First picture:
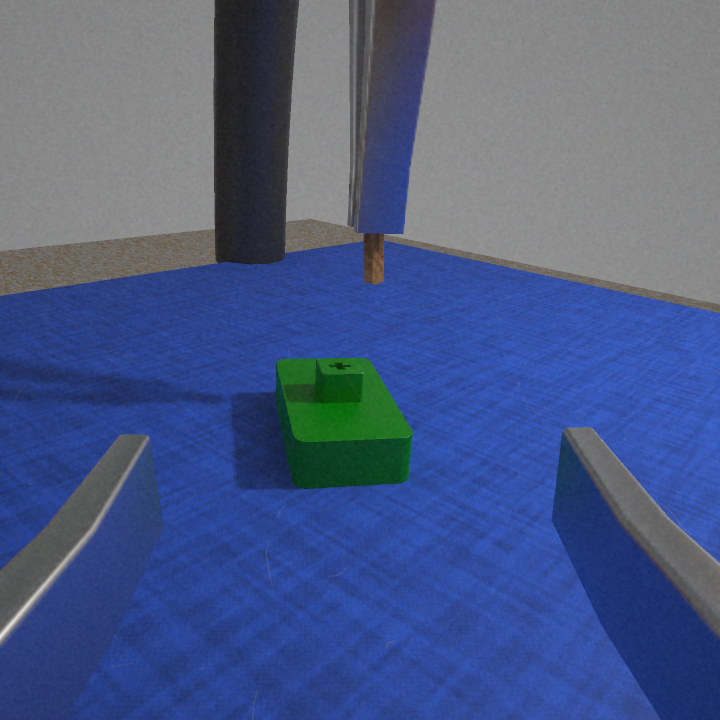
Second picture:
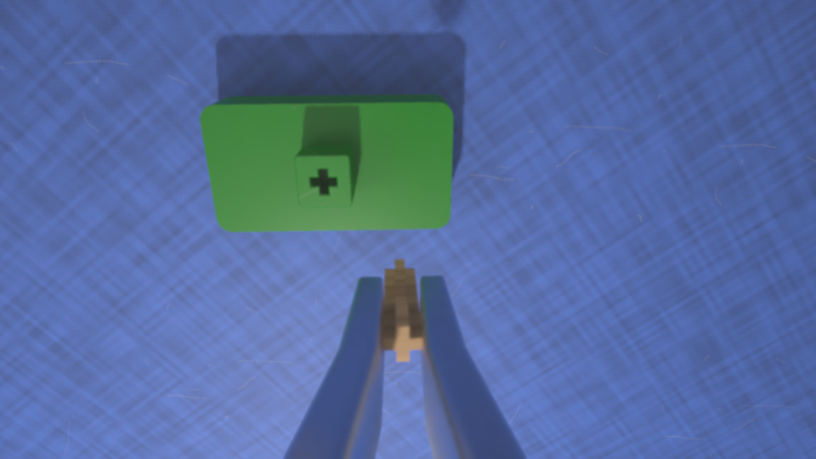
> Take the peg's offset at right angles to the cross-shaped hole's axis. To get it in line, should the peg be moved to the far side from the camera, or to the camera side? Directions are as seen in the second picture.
To the camera side, 14 mm.
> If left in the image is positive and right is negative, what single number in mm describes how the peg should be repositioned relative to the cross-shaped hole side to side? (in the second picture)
+30 mm
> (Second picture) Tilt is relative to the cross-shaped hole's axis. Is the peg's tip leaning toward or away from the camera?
It's leaning away from the camera.
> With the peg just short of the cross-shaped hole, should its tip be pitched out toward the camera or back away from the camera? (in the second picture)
Out toward the camera
